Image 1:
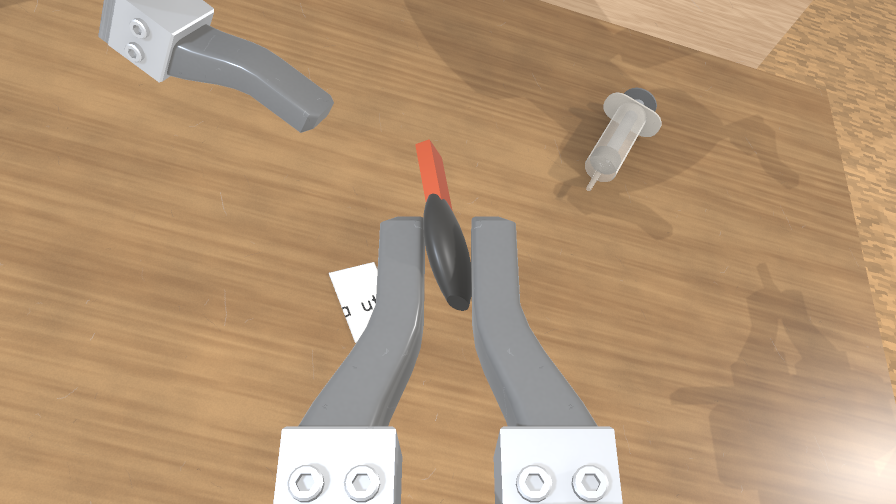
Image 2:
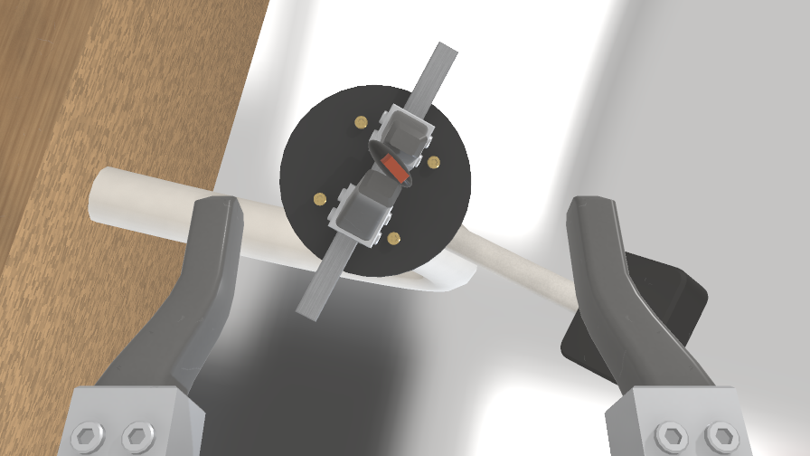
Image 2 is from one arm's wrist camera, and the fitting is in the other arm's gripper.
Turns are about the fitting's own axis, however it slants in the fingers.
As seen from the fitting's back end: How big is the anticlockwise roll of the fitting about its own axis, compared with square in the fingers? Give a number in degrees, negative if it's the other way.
19

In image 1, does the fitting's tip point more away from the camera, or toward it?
away

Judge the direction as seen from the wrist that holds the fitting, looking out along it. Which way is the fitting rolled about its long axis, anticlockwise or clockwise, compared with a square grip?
anticlockwise

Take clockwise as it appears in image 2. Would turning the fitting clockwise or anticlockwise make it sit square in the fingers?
anticlockwise

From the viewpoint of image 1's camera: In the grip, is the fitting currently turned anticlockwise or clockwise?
anticlockwise
